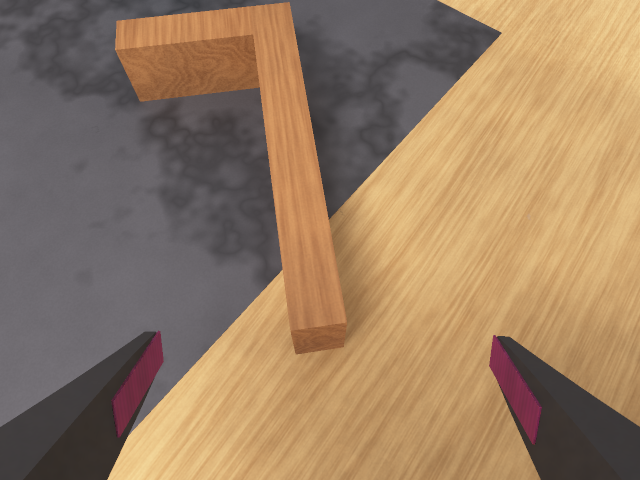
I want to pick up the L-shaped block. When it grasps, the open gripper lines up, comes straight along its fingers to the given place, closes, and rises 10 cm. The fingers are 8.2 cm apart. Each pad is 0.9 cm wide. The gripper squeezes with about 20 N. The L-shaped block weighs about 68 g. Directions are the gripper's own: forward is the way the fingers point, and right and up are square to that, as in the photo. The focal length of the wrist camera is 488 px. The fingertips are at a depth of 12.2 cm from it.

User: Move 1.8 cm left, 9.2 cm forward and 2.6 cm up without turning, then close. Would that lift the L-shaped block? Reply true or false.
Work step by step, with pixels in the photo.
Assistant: Open fingertips: (185, 174) and (384, 176)
Their height above the table: 0.9 cm
Way in: clear.
The fingers overlap it by 3.5 cm from their tips.
Width at the pads: 2.0 cm
Once gripped, the pads press on it head-on.
Weight: about 68 g
Center of mass: (261, 128)
The pads can hold that.
Answer: true
